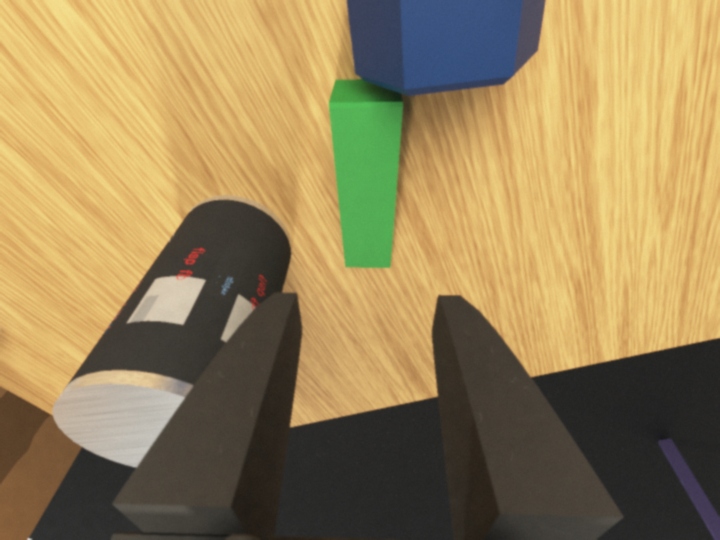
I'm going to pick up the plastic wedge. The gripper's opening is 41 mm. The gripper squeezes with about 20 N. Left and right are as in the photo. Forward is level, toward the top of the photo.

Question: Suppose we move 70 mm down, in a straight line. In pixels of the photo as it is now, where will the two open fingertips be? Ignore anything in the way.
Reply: (322, 198) and (414, 199)

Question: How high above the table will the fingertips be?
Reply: 39 mm

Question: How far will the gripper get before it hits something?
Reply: All the way

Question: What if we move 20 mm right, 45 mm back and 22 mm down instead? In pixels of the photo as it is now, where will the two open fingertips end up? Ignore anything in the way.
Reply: (365, 348) and (462, 350)

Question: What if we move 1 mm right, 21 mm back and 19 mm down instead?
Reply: (316, 313) and (425, 315)

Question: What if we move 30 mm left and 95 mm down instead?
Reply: (267, 172) and (349, 172)

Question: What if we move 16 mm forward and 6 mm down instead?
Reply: (297, 259) and (438, 260)

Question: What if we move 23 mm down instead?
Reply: (309, 263) and (426, 265)

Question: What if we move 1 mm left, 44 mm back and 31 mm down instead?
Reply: (317, 330) and (410, 331)

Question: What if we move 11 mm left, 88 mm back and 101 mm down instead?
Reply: (319, 293) and (381, 294)
